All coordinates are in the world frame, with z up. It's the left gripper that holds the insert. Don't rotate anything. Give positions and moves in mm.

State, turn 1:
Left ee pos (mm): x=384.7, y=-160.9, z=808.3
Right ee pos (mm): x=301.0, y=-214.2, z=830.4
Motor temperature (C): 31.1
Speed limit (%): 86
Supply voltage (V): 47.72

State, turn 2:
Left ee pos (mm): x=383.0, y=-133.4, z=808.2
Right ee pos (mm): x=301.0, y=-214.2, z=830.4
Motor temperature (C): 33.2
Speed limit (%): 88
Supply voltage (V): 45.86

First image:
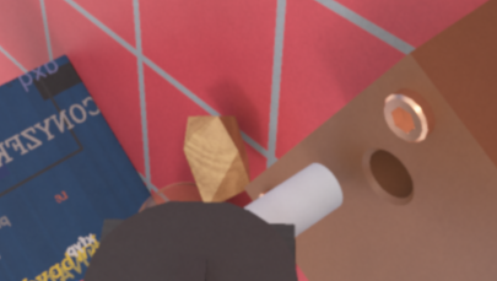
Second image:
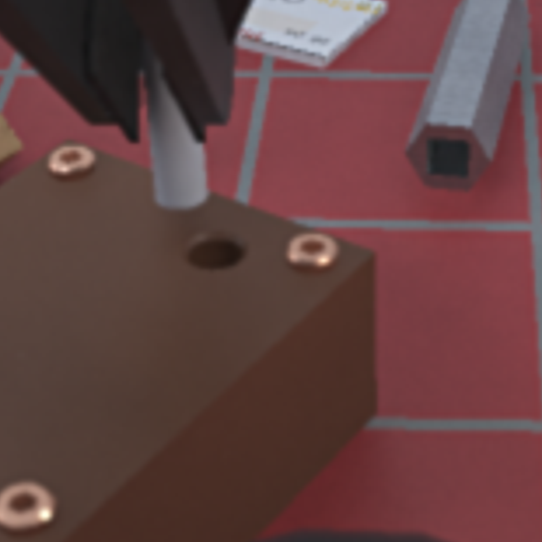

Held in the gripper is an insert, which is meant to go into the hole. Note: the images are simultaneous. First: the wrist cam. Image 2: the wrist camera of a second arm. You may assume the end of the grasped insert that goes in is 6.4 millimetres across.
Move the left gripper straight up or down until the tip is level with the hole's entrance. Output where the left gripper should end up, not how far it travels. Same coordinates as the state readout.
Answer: x=383.0, y=-133.4, z=804.9

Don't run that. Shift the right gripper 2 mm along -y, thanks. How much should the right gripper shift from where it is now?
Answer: x=0.0, y=-2.0, z=0.0
